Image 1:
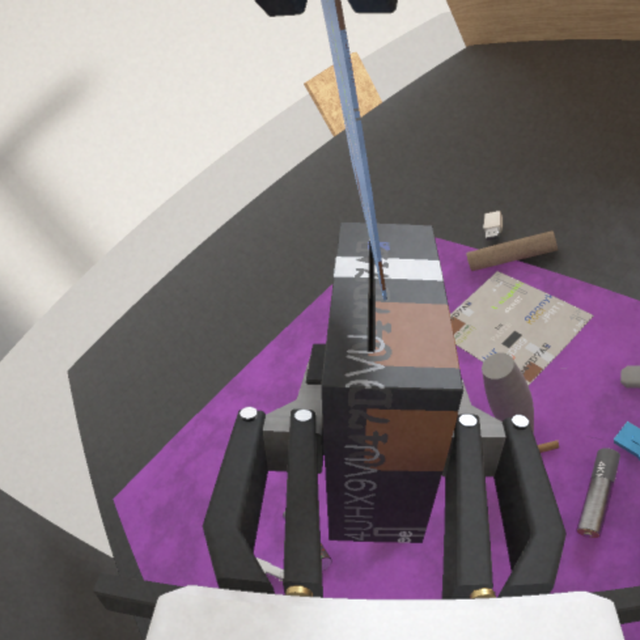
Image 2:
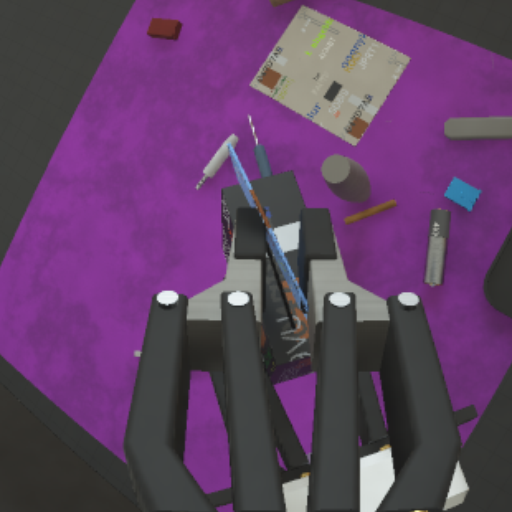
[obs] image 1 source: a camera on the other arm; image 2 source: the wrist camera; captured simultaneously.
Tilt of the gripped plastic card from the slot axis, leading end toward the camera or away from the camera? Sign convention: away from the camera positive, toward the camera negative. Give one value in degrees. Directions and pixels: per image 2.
20
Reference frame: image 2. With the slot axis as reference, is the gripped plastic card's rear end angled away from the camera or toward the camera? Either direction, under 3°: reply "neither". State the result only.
Toward
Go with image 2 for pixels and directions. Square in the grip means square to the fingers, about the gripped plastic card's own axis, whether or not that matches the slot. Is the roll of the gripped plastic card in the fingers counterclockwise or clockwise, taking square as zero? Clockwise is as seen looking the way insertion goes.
Counterclockwise
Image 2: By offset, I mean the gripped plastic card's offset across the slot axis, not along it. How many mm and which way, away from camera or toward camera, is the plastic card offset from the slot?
3.1 mm away from the camera.
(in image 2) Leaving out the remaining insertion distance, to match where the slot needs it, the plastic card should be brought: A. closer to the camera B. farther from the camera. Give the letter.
A
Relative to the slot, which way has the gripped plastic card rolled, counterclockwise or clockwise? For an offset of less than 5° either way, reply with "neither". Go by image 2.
Counterclockwise
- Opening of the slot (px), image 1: (371, 286)
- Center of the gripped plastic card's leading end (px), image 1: (367, 220)
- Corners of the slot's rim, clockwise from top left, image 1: (370, 240), (373, 240), (373, 348), (368, 348)
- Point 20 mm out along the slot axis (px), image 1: (374, 222)
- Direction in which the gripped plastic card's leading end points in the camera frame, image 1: [0.14, 0.49, 0.86]
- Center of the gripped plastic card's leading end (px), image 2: (268, 241)
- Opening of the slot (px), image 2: (273, 266)
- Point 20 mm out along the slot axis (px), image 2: (277, 249)
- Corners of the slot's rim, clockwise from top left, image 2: (253, 208), (256, 208), (295, 326), (292, 327)
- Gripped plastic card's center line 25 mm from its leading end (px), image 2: (270, 242)
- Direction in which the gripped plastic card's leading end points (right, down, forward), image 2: [0.01, 0.04, 1.00]
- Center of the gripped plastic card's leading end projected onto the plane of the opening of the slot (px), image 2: (266, 257)
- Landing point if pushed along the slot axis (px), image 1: (365, 277)
